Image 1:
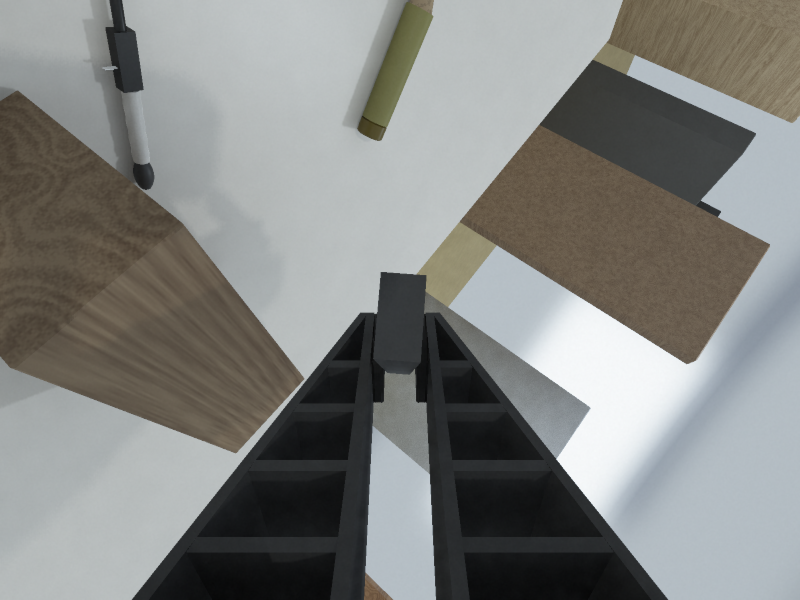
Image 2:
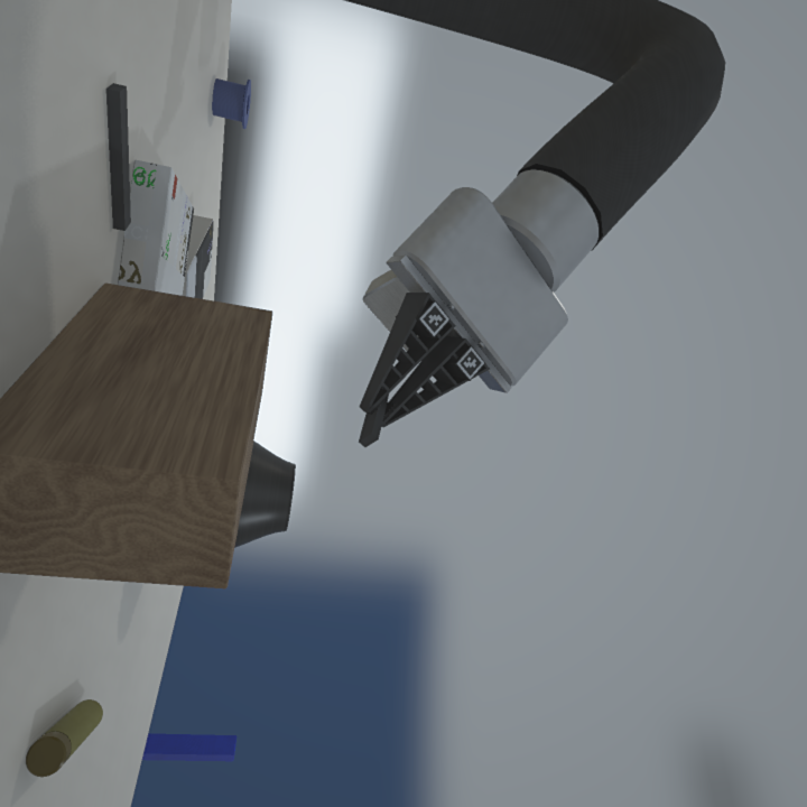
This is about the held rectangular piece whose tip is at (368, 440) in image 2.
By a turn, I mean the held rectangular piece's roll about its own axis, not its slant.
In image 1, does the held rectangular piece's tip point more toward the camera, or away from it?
away
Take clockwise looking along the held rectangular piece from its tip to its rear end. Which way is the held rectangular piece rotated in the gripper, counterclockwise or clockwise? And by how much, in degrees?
counterclockwise, 4°
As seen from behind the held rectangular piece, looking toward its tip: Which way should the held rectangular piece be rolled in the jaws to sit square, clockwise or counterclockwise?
counterclockwise
